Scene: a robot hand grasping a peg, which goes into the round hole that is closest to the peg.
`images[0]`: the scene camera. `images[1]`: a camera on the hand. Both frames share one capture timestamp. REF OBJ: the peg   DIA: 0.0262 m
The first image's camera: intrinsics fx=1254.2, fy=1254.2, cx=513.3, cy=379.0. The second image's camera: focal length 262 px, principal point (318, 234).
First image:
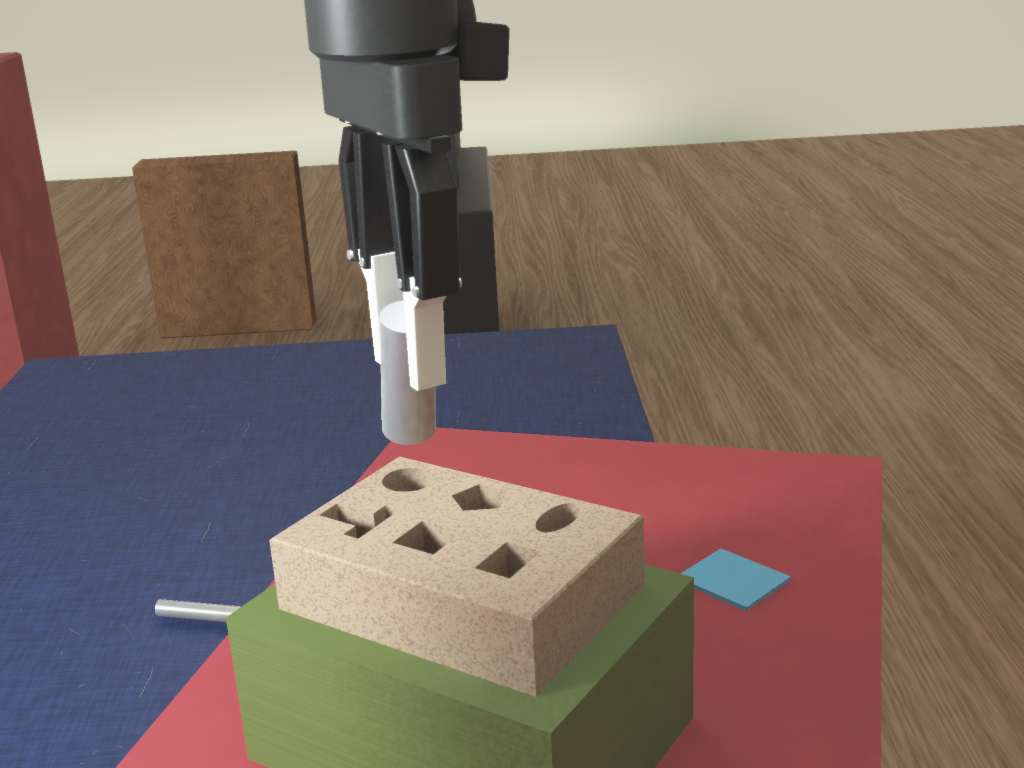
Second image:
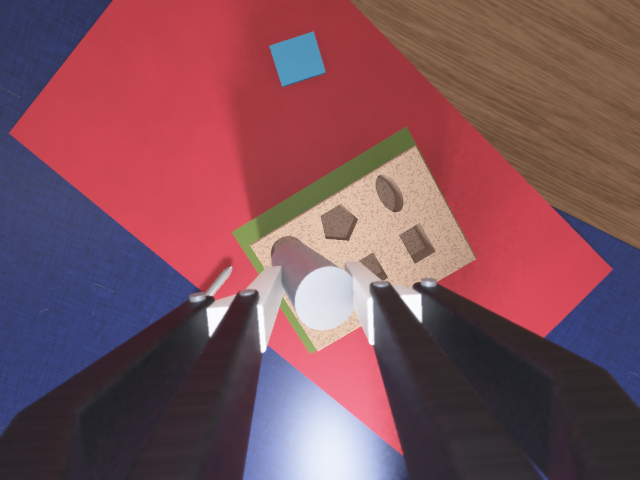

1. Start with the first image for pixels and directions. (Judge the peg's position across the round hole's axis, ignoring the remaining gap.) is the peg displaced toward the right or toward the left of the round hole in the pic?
toward the right
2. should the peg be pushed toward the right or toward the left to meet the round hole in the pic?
toward the left
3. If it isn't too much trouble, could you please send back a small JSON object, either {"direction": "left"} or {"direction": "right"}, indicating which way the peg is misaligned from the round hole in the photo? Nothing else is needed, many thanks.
{"direction": "right"}
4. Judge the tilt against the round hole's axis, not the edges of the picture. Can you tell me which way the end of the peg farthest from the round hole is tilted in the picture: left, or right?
Right
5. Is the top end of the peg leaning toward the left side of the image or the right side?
Right side
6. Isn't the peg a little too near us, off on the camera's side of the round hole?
Yes
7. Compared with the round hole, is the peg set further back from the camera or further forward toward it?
Further forward
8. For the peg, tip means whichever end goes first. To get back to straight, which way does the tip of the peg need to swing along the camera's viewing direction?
Toward the camera
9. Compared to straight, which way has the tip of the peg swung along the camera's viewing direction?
Away from the camera
